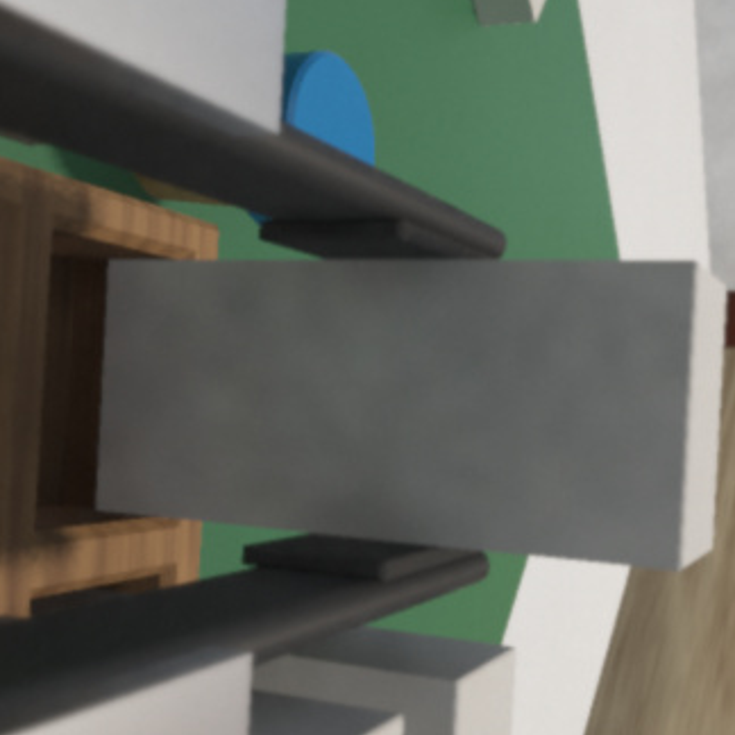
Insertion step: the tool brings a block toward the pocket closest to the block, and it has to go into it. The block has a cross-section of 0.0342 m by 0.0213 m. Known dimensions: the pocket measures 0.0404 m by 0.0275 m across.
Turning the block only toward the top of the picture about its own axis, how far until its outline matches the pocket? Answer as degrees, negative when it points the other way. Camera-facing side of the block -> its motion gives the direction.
0

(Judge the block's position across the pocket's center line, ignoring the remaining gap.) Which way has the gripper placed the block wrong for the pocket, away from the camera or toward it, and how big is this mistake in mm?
Away from the camera, 2.7 mm.

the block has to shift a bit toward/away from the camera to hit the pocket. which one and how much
toward, 2.7 mm

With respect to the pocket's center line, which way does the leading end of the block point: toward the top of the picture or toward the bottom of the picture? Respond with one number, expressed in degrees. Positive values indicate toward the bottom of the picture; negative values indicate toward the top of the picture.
0

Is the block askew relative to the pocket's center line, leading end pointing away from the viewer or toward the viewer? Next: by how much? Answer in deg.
1° away

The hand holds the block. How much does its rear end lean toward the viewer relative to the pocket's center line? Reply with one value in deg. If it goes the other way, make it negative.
1

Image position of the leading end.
[151, 387]

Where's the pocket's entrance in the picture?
[122, 384]

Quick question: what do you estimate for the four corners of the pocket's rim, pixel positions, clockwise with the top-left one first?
[61, 228], [188, 260], [173, 517], [43, 532]

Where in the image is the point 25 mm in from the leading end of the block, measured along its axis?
[300, 395]

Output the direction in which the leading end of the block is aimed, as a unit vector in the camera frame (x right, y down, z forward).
[-0.93, -0.05, 0.36]

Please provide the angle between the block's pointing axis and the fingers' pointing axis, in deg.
90

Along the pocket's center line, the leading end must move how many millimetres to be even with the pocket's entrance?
3.0 mm

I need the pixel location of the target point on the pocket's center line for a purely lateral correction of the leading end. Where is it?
[139, 385]

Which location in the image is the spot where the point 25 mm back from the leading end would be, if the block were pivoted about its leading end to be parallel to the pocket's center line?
[301, 396]
